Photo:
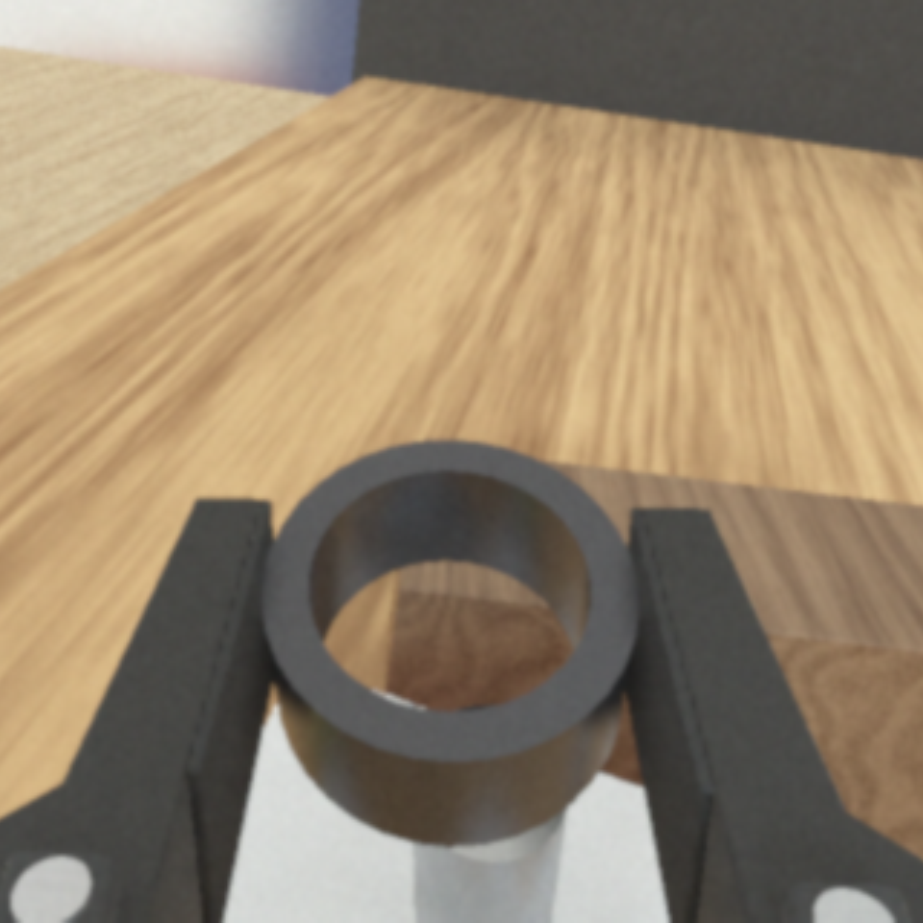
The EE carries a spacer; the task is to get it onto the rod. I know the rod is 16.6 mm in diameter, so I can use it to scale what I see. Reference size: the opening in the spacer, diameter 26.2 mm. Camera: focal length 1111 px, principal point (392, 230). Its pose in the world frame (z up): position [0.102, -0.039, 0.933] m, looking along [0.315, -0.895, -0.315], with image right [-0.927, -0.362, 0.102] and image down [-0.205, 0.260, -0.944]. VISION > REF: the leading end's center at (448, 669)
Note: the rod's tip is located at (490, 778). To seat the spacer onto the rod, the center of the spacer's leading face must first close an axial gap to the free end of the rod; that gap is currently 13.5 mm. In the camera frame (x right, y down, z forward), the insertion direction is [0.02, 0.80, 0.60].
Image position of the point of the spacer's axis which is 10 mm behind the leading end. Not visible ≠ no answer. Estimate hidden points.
(448, 610)
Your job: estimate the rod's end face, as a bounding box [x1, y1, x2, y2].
[411, 704, 569, 861]
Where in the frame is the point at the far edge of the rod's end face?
(491, 704)
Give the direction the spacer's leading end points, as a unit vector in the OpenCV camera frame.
[0.02, 0.80, 0.60]
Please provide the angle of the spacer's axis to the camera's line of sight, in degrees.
32
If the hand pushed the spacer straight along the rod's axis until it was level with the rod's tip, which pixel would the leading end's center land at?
(447, 740)
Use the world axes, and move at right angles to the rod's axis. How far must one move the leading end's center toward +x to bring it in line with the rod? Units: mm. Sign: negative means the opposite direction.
-5.6
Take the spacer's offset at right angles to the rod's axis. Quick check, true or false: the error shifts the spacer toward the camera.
False
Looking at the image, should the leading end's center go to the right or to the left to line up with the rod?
right
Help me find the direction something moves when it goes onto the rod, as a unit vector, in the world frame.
[0.00, -0.33, -0.94]
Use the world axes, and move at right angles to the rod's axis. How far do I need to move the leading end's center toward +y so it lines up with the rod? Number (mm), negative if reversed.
2.2
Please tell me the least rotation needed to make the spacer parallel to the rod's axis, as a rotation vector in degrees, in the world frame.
[0, 0, 0]
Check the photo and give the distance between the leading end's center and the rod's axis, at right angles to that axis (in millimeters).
6.0
